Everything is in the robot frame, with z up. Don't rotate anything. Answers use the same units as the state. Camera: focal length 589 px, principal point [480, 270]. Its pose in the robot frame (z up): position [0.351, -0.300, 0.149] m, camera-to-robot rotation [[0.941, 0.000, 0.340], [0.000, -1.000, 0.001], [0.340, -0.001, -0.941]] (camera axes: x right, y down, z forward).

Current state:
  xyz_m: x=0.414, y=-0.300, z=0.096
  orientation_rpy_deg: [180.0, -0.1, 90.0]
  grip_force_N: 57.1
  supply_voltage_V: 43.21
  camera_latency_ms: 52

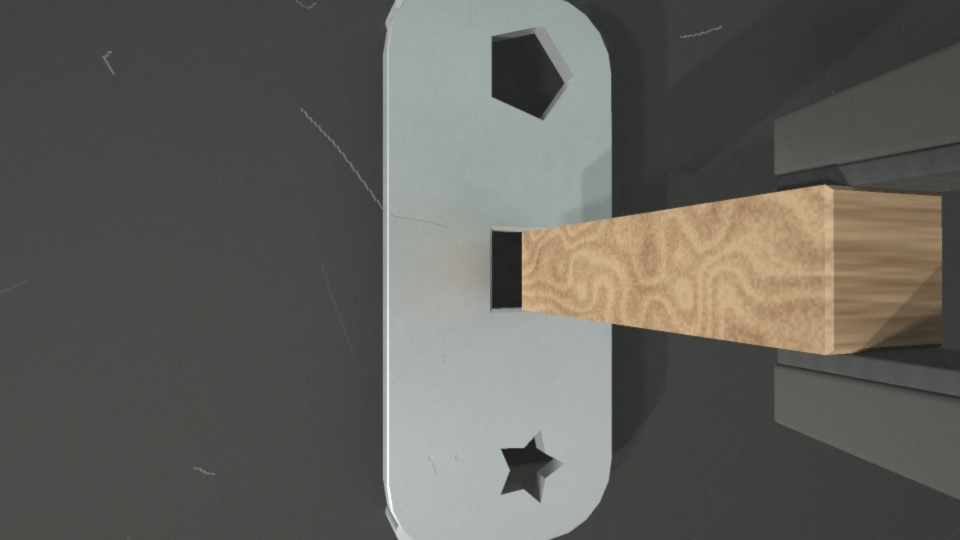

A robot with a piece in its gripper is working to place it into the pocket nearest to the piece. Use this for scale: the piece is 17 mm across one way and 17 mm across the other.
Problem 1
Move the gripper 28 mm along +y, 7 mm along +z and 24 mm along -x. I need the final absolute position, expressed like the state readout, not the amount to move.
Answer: x=0.390, y=-0.272, z=0.103
